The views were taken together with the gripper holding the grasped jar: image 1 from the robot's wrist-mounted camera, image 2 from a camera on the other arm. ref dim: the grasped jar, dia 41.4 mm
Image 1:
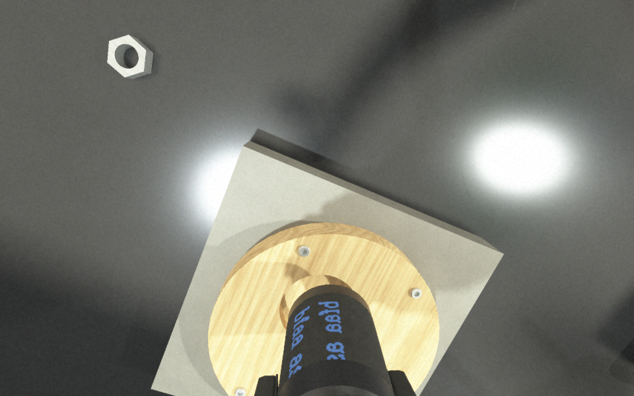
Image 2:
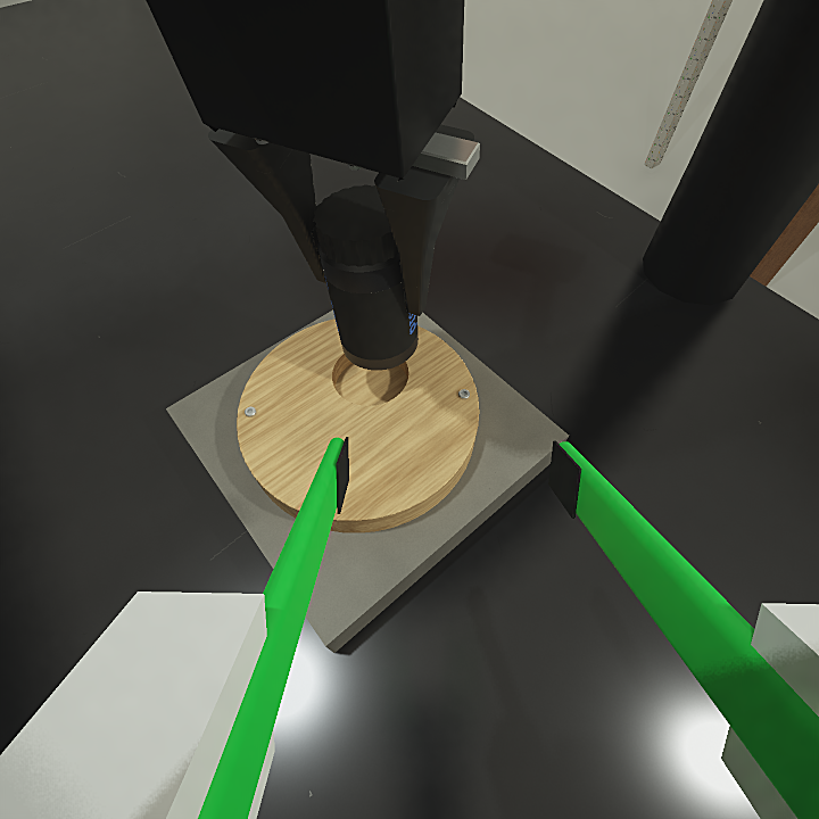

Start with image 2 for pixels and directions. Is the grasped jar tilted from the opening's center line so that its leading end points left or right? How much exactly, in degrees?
2 degrees right

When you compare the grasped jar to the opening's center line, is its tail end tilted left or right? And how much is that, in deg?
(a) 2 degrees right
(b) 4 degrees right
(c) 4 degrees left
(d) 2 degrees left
d

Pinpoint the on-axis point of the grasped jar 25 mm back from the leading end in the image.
(375,309)

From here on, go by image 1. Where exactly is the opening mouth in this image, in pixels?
(319,310)

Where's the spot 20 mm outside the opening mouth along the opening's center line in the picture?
(321,333)

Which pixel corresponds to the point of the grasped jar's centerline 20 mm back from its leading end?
(331,347)

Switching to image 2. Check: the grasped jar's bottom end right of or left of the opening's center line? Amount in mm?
8 mm right

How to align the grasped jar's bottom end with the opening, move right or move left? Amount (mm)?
8 mm left

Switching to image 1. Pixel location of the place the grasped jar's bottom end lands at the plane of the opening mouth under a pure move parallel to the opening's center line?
(326,298)

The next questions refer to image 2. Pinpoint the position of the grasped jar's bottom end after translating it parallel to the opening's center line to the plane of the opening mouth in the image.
(382,366)

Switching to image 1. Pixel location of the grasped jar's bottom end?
(329,320)

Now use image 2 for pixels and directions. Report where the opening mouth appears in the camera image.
(370,373)

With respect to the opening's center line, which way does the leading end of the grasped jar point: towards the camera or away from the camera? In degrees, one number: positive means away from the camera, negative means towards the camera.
-3

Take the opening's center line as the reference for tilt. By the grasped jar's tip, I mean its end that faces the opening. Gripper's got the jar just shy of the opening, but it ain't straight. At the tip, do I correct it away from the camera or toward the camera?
Away

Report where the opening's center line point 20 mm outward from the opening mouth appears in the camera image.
(367,351)

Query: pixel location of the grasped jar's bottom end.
(380,343)

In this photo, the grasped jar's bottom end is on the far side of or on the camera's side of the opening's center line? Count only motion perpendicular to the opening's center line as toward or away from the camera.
far side

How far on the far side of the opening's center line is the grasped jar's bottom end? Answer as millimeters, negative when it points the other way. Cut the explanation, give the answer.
4

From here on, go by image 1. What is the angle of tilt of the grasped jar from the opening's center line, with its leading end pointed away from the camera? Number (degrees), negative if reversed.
2

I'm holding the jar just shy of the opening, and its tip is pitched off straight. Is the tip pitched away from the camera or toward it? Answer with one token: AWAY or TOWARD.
AWAY
